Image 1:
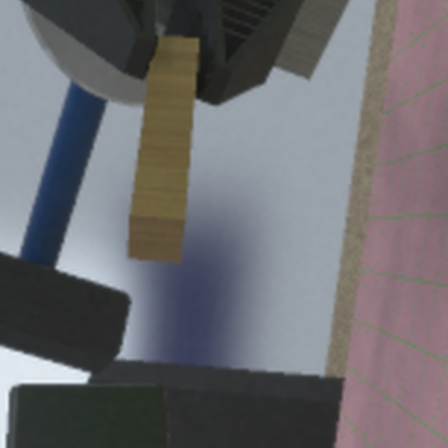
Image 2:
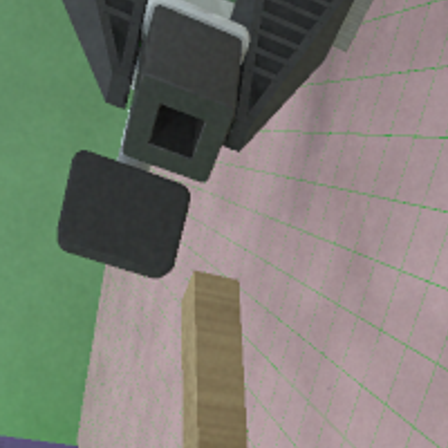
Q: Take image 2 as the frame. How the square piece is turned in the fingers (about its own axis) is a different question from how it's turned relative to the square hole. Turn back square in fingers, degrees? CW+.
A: -18.1°

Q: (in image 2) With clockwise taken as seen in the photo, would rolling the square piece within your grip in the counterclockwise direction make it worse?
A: No

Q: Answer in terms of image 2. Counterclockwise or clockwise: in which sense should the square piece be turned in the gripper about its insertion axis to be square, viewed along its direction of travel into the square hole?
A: Counterclockwise

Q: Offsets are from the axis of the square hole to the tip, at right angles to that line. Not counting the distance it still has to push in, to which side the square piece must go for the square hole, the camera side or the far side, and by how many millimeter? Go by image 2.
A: To the camera side, 2.1 mm.

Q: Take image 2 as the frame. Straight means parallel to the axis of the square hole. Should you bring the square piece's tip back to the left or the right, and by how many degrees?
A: The right, 6.4°

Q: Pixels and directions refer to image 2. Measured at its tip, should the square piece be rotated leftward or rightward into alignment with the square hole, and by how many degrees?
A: Rightward, 6.4°

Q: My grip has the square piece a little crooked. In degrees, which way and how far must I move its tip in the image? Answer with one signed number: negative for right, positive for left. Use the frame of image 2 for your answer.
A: -6.4°

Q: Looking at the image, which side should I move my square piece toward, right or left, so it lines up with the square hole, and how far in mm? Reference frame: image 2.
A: Left, 11.1 mm

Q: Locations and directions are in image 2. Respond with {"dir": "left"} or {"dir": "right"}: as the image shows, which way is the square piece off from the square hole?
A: {"dir": "right"}
